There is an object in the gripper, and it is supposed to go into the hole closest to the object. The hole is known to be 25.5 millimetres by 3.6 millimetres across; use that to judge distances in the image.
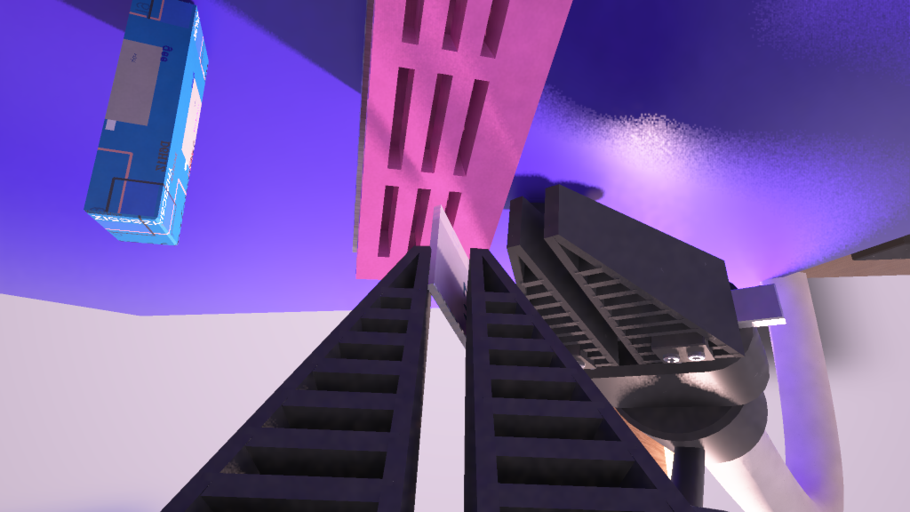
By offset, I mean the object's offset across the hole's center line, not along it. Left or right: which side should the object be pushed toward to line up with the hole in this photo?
left
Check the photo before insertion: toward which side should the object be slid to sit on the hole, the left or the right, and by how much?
The left, 1.5 mm
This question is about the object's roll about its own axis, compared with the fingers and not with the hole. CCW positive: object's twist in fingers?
+25°
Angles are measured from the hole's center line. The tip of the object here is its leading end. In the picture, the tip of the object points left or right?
right
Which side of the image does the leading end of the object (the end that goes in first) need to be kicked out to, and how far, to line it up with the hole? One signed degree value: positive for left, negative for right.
9°
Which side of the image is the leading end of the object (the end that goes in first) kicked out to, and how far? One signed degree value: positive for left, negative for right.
-9°
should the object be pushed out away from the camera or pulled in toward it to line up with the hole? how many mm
pulled in toward the camera, 2.2 mm
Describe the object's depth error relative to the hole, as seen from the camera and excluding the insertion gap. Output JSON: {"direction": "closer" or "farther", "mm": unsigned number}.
{"direction": "farther", "mm": 2.2}
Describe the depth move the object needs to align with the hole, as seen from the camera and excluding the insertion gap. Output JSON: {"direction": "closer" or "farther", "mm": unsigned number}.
{"direction": "closer", "mm": 2.2}
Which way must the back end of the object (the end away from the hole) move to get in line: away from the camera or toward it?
Away from the camera
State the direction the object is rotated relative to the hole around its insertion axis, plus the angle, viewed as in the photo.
counterclockwise, 34°
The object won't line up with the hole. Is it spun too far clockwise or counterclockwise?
It's spun 34° too far counterclockwise.
